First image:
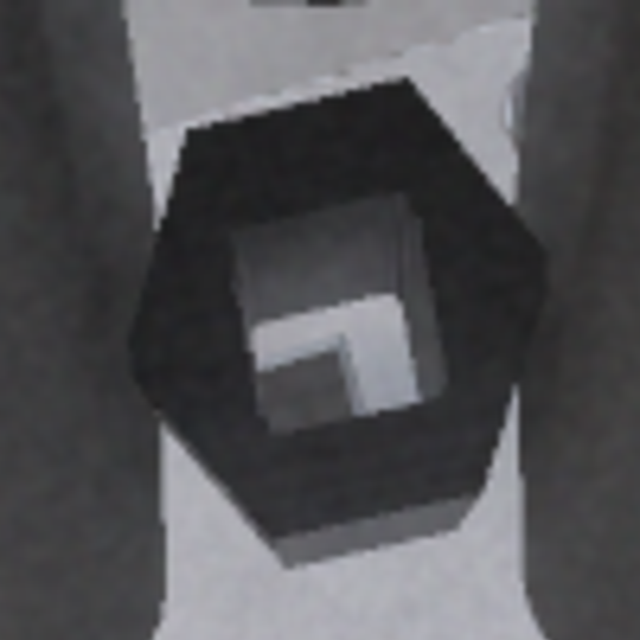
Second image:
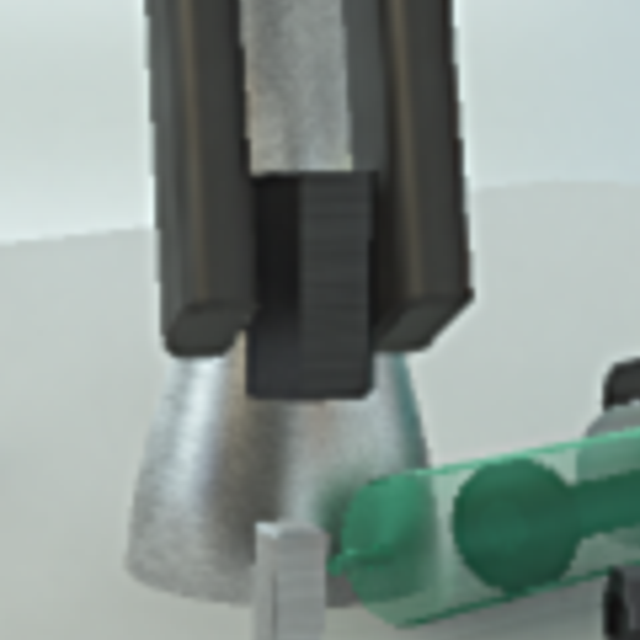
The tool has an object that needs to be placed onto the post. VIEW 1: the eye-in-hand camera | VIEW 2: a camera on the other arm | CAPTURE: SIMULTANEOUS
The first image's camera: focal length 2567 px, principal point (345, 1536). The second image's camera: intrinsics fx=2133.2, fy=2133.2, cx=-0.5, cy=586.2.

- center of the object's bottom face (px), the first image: (339, 390)
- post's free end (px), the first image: (301, 416)
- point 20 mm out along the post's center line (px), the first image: (301, 400)
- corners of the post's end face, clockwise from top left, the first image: (235, 376), (338, 344), (366, 456), (265, 487)
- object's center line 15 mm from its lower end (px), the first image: (338, 348)
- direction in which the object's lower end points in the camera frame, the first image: [0.00, -0.31, 0.95]
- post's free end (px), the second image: (291, 525)
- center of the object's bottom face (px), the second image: (310, 395)
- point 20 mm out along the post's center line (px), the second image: (297, 350)
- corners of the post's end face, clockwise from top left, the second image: (260, 522), (302, 519), (323, 529), (280, 532)
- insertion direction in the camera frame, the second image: [0.00, 0.97, 0.25]
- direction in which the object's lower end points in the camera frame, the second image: [0.02, 0.98, 0.19]
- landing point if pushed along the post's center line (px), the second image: (305, 524)
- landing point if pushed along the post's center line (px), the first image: (335, 403)

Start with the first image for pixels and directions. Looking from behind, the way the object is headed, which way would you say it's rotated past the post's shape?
Clockwise.

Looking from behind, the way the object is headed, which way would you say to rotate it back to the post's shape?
Counterclockwise.

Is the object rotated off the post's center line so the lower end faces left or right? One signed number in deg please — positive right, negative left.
1

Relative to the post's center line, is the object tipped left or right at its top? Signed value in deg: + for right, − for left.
-1

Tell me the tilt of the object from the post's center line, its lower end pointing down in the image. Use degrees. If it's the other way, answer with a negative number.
3

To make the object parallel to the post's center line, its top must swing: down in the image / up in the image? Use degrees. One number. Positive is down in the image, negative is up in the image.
3

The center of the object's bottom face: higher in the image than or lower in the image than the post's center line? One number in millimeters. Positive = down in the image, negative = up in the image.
-1

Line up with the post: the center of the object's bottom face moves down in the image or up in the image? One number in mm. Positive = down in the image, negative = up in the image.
1
